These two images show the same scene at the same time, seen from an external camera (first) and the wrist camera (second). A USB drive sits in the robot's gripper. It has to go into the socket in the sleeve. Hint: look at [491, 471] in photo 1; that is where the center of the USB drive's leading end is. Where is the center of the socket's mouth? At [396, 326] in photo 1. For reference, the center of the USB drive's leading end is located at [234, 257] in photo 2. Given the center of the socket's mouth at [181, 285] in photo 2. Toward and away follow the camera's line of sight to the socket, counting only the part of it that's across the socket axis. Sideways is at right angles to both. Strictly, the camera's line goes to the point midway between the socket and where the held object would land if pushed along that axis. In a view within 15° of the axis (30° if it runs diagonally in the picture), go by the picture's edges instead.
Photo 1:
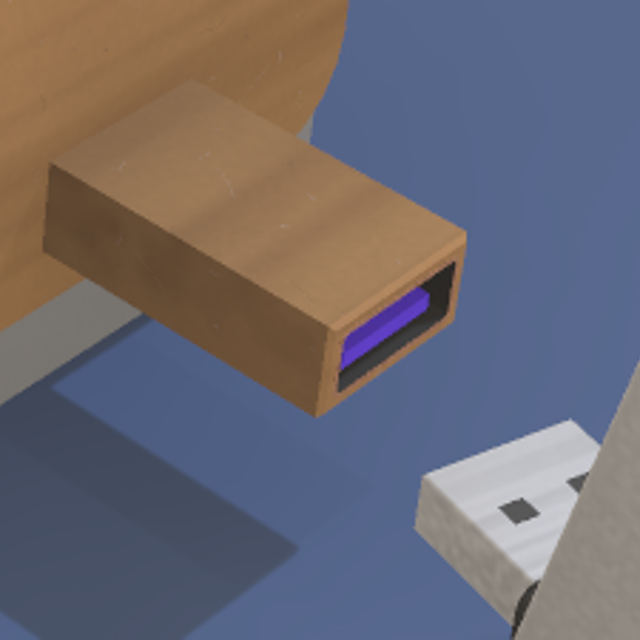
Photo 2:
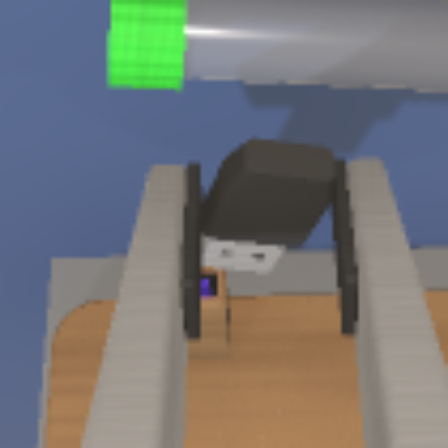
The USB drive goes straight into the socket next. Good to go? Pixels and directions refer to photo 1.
Not yet. Swing the USB drive's tail end 10° toward the top of the picture and 13° to the far side, pivoting on its tip. Move the USB drive 5.0 mm toward the top of the picture and 8.7 mm to the far side. Then slide it straight in.
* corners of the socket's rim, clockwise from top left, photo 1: [343, 336], [456, 258], [447, 316], [335, 395]
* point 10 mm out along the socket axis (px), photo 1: [516, 396]
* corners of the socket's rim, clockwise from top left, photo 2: [146, 273], [217, 271], [217, 297], [145, 299]
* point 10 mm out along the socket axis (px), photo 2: [176, 259]
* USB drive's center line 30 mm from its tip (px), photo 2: [285, 168]
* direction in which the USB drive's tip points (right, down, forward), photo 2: [-0.26, 0.50, 0.83]
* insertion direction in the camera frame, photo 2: [0.02, 0.52, 0.85]
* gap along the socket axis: 14.7 mm
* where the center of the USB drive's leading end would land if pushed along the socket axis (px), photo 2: [237, 295]
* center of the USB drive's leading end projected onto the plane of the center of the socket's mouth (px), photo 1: [310, 362]
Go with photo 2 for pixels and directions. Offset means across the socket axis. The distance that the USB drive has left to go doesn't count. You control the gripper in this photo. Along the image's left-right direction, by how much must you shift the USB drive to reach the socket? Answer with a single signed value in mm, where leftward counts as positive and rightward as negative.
+9.4 mm
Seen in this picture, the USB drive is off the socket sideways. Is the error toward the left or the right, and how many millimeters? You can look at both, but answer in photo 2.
Toward the right, 9.4 mm
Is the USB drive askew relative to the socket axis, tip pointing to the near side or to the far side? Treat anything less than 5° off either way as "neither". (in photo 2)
neither
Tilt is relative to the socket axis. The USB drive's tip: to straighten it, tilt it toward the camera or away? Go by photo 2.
Toward, by 3°.
